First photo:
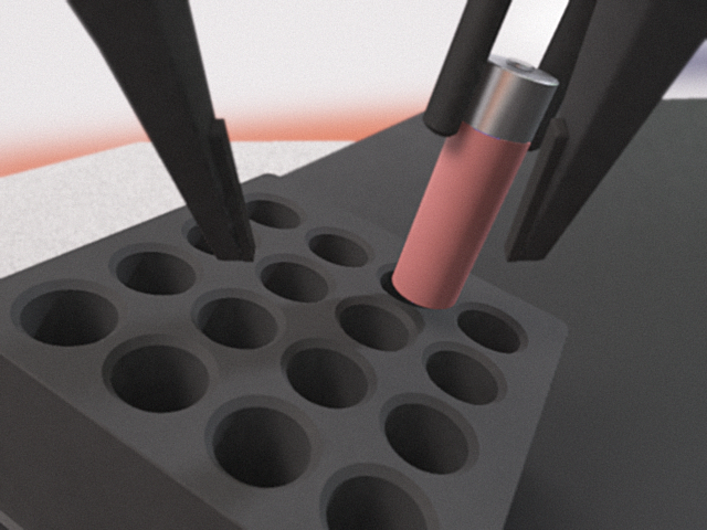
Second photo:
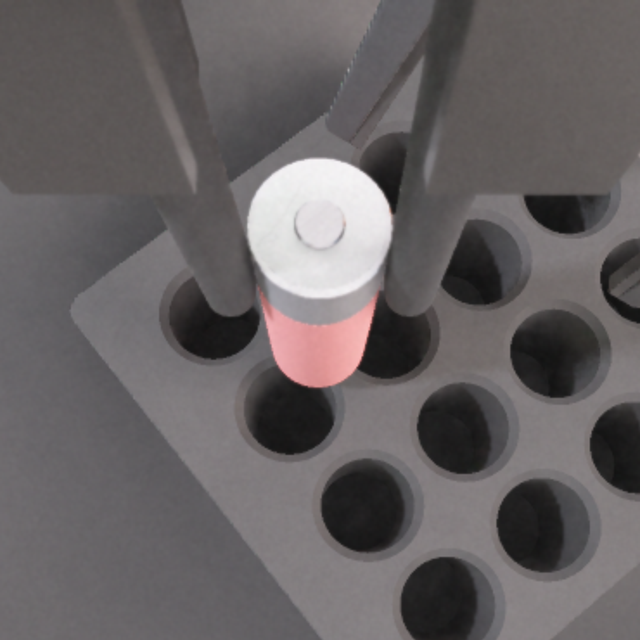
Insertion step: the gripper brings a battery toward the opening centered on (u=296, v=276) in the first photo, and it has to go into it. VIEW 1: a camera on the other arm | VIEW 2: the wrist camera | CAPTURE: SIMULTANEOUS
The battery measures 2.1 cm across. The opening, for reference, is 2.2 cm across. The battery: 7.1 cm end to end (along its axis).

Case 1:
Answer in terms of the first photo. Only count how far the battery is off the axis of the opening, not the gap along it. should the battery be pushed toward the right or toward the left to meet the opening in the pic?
toward the left

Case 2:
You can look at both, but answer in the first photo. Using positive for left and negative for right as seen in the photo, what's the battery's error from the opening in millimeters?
-39 mm

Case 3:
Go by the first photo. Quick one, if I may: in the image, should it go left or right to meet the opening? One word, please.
left
